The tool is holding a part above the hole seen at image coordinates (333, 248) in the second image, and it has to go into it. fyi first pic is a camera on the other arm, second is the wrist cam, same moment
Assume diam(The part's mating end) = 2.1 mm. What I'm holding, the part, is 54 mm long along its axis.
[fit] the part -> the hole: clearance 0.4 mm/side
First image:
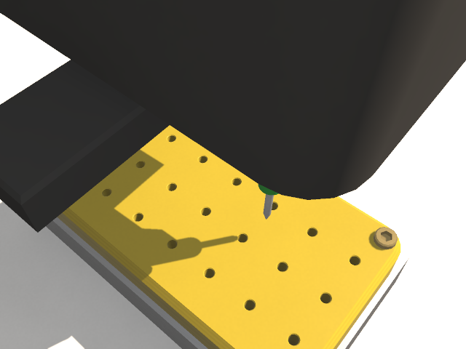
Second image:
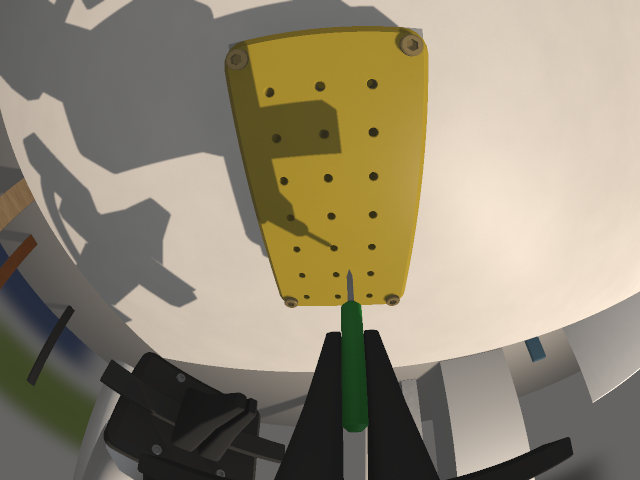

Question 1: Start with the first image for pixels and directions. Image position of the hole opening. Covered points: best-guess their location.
(242, 237)

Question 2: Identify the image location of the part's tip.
(266, 218)

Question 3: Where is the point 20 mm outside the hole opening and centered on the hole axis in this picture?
(241, 197)

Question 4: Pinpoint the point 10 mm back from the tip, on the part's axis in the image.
(269, 198)

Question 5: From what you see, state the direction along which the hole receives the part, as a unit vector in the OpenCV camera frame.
[0.02, 0.60, 0.80]

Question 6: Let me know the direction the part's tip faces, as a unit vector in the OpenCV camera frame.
[-0.02, 0.59, 0.80]

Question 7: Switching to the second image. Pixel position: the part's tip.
(349, 269)

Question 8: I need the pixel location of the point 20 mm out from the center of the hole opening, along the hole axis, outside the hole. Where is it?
(331, 289)

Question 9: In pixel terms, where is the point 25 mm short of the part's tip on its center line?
(352, 331)

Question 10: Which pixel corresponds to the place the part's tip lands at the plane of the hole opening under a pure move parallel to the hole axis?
(348, 256)

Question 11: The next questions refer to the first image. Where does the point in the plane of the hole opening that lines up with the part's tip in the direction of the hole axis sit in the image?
(265, 232)

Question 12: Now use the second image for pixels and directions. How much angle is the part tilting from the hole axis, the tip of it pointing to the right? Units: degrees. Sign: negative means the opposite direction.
-1

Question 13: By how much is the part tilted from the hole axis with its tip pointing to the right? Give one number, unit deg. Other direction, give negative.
-1

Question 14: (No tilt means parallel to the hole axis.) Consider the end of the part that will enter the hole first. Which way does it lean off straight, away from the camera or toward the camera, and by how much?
Toward the camera, 2°

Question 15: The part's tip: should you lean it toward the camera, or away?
away

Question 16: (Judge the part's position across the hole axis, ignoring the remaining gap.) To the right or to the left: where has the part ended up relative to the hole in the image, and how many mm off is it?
To the right, 5.7 mm

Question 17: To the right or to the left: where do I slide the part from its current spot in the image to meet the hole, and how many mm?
To the left, 5.7 mm

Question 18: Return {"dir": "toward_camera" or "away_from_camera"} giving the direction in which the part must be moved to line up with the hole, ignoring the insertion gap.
{"dir": "toward_camera"}

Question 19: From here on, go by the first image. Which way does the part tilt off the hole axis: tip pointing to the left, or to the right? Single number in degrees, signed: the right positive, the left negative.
-3

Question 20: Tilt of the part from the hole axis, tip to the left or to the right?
left
